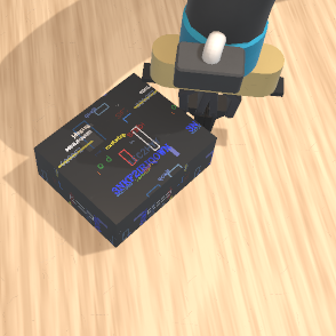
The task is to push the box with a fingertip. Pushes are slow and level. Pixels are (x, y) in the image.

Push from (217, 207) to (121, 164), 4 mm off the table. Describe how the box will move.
It slides along with almost no turn.
